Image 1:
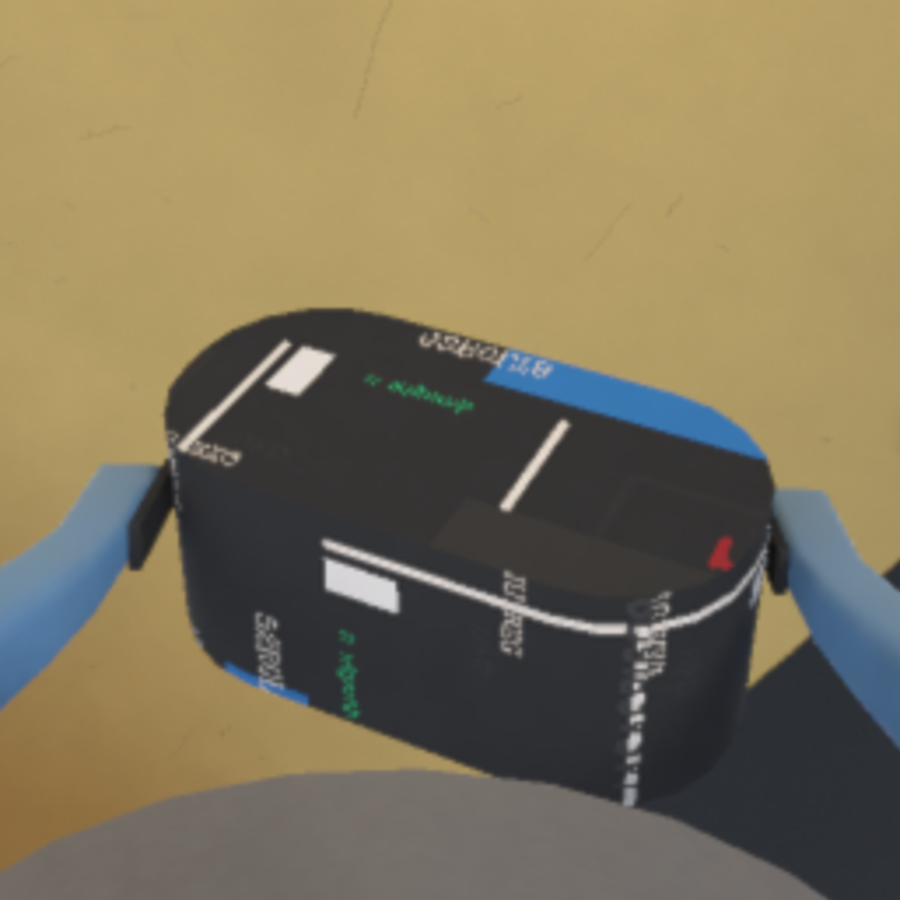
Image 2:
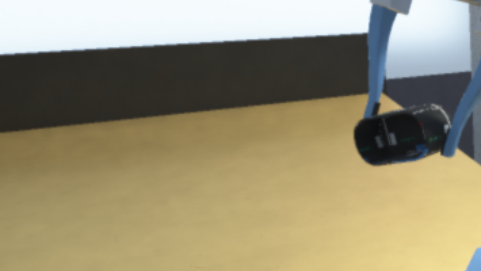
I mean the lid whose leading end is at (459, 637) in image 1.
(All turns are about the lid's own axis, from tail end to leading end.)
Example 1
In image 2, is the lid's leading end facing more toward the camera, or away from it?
Toward
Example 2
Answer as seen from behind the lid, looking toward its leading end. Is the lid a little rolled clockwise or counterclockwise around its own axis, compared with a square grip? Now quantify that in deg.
Clockwise, 24 deg
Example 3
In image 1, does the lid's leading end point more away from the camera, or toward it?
Away
